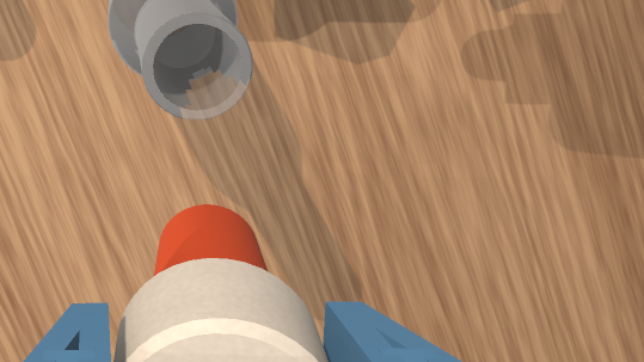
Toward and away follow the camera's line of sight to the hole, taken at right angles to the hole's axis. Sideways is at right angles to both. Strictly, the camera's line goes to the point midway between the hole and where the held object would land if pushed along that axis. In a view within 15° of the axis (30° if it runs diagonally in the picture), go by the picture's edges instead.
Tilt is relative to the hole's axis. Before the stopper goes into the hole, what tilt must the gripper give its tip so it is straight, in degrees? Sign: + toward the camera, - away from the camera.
+3°

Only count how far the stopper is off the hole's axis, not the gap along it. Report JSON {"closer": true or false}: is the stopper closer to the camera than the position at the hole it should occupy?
{"closer": false}

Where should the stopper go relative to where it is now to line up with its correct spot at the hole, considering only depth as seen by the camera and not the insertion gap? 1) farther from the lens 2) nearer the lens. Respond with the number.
2

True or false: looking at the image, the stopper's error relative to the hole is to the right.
False

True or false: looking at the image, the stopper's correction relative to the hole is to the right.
True

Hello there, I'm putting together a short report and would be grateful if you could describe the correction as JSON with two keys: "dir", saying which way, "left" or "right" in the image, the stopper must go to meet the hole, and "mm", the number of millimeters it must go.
{"dir": "right", "mm": 9}

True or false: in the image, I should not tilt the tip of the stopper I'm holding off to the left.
False
